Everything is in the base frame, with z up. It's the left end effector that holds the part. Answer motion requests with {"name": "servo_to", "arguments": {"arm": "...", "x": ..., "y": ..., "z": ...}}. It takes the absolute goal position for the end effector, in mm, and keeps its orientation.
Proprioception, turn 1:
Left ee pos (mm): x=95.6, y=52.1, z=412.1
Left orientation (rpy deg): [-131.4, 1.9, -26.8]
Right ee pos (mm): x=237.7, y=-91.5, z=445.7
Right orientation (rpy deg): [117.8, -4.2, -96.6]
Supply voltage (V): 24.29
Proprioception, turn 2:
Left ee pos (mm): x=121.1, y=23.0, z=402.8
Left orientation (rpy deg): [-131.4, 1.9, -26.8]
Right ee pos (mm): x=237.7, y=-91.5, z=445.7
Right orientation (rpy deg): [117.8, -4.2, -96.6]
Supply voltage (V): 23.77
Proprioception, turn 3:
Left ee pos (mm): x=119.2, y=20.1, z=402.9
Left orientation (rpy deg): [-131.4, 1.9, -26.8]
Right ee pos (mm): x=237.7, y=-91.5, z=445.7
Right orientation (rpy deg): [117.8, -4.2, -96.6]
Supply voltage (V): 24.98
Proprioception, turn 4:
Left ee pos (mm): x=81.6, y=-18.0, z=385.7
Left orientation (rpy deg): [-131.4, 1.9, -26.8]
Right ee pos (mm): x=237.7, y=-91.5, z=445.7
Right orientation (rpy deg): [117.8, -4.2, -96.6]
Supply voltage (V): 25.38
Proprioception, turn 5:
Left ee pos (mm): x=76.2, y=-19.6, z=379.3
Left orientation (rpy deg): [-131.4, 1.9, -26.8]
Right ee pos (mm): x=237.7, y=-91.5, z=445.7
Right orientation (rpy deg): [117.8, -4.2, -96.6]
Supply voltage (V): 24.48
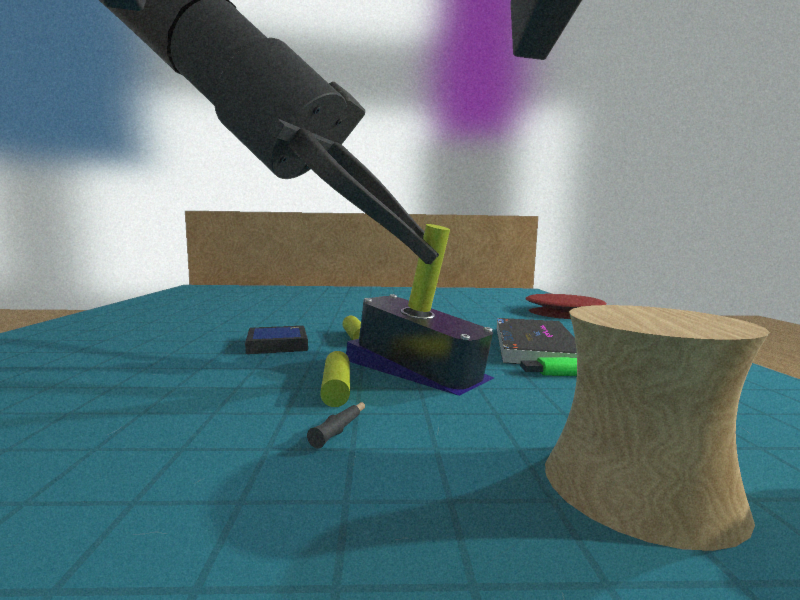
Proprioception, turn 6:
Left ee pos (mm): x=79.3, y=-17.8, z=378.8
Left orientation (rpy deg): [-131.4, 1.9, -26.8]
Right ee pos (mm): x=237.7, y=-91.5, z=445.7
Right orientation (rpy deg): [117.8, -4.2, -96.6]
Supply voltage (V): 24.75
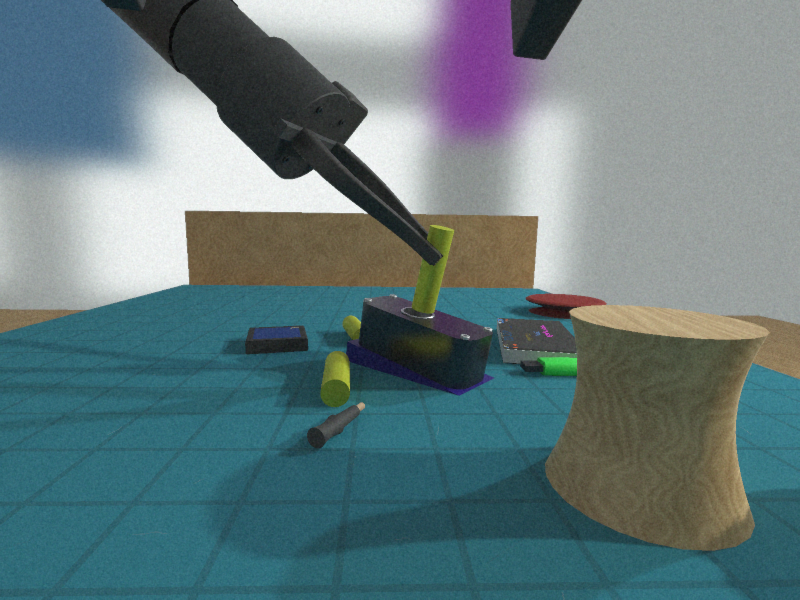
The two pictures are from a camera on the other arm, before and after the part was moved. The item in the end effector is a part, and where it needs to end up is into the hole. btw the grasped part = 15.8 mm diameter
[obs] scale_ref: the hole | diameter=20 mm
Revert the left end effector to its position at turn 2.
{"name": "servo_to", "arguments": {"arm": "left", "x": 121.1, "y": 23.0, "z": 402.8}}
